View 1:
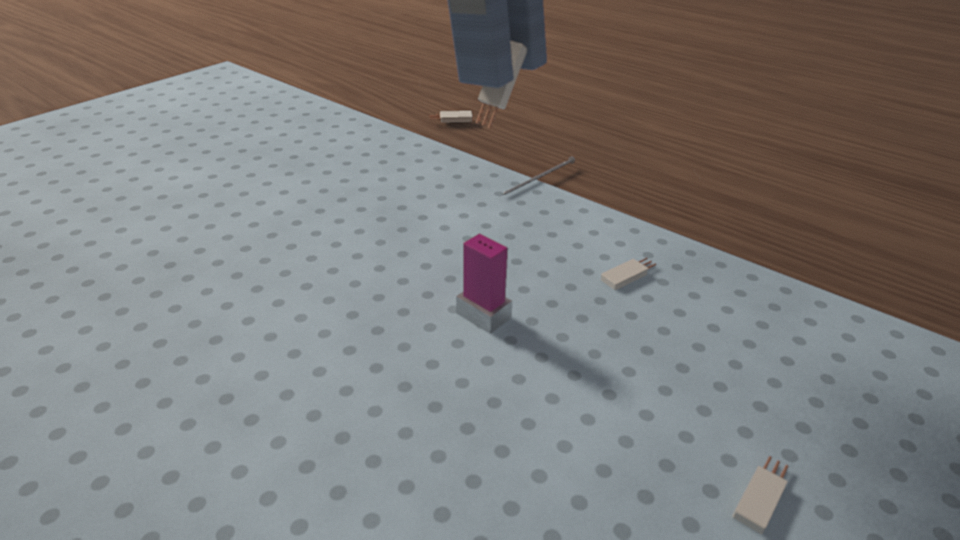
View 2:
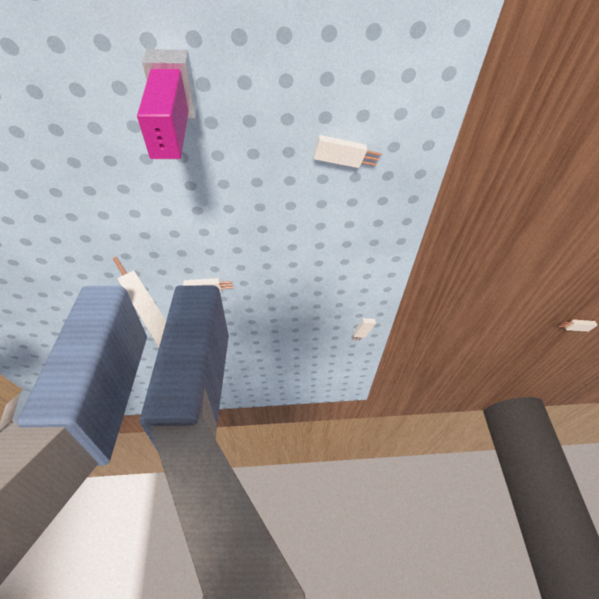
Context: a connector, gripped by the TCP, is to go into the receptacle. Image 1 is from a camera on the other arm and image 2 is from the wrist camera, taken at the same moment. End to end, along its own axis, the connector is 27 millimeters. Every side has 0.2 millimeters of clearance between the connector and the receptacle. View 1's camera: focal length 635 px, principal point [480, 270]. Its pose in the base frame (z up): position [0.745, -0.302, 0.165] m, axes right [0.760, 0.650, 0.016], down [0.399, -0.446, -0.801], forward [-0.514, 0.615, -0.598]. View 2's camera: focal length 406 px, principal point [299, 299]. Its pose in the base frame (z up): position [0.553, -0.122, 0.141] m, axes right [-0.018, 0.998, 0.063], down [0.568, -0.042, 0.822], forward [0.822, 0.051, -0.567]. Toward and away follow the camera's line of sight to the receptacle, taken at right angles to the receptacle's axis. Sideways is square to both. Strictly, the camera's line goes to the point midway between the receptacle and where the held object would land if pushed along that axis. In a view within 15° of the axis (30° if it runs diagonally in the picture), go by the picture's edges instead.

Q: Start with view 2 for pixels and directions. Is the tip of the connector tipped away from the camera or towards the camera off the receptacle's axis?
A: away
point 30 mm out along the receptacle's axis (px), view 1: [487, 171]
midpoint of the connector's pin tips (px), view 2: [119, 265]
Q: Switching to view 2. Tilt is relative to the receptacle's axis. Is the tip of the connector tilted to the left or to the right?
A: The tip is tilted to the left.
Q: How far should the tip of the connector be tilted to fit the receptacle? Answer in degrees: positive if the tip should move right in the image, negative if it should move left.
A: +29°
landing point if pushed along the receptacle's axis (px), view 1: [480, 247]
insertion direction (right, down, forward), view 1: [-0.02, 0.80, 0.60]
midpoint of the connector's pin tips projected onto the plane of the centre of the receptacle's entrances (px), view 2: [150, 139]
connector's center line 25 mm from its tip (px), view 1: [511, 48]
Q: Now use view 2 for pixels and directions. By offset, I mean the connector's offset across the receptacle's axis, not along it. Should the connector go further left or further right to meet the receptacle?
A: right
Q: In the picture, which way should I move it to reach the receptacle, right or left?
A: right
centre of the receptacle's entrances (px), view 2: [159, 138]
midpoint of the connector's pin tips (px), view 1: [483, 125]
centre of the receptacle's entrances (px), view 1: [485, 244]
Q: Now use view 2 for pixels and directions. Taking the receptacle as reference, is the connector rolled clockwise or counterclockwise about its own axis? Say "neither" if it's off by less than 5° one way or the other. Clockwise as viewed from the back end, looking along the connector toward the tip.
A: neither
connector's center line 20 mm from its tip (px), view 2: [158, 328]
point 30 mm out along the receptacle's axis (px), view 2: [143, 211]
